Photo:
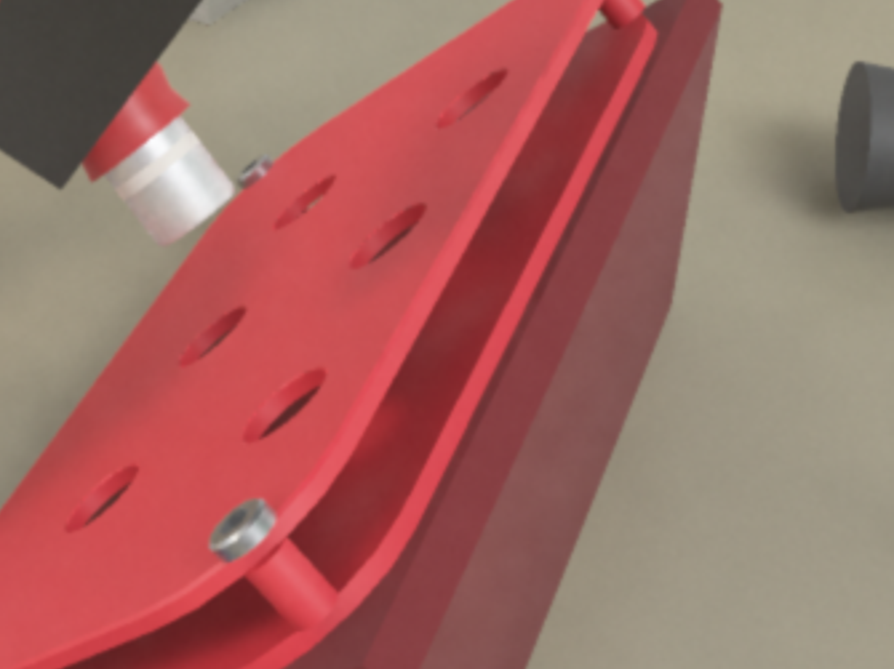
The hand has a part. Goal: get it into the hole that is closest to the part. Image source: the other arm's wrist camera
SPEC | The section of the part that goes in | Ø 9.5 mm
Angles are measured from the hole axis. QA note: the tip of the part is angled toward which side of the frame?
Left
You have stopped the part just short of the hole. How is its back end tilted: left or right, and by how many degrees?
Right, 4°
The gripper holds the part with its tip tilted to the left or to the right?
The tip is tilted to the left.
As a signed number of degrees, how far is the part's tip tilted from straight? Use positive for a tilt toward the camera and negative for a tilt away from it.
+4°
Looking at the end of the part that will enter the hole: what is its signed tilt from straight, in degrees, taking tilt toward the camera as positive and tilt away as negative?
4°
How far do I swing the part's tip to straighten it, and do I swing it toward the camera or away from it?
4°, away from the camera
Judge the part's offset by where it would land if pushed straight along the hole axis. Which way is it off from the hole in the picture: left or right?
Right
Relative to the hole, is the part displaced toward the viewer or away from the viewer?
Away from the viewer
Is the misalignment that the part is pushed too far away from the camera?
Yes
